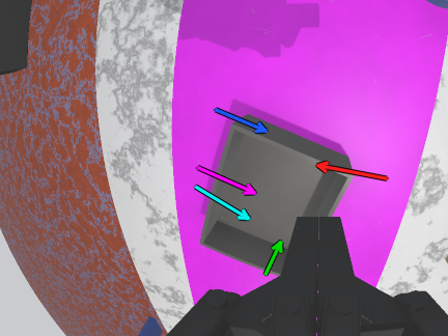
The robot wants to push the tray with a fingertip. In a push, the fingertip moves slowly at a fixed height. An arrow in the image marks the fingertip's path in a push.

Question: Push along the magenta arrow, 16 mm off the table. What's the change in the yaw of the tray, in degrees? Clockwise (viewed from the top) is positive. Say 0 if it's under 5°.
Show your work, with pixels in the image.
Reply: The push goes from (198, 167) to (254, 192).
In the image, it goes mostly right.
The center of mass is at (271, 199).
The push's line passes through the center of mass.
Pushing right, through the center of mass, slides it with almost no turn.
Answer: 0
